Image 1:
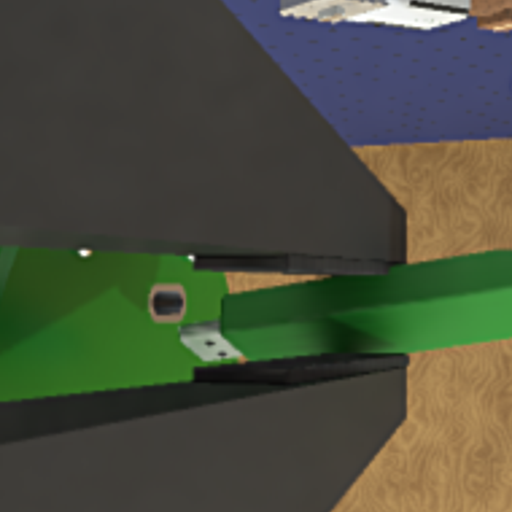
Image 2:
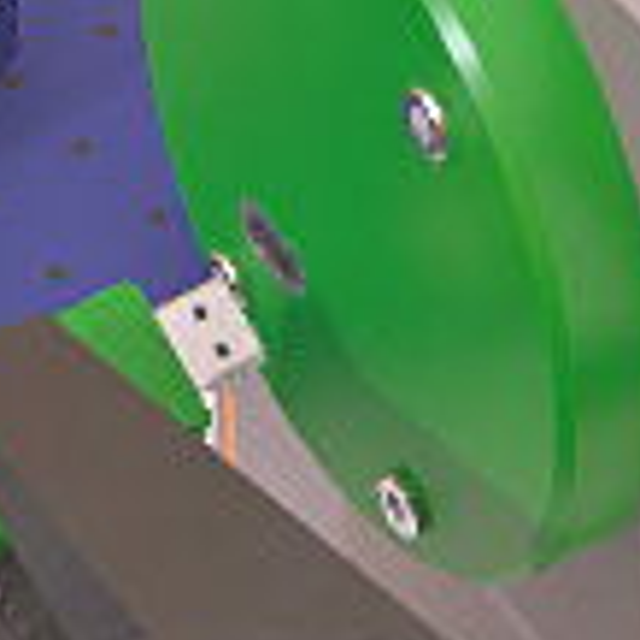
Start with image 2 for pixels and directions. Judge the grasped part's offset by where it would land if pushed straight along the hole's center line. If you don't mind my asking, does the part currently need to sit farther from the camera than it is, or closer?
farther
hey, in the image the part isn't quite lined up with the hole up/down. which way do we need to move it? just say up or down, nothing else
up
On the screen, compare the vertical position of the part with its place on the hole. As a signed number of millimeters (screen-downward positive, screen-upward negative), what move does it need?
-4.6 mm
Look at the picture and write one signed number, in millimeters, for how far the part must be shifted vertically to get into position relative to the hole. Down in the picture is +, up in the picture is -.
-4.6 mm
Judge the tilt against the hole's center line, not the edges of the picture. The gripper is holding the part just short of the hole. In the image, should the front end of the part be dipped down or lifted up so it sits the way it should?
down
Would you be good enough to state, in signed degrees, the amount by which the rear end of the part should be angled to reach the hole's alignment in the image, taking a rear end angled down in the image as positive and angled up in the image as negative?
-5°
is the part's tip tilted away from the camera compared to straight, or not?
no
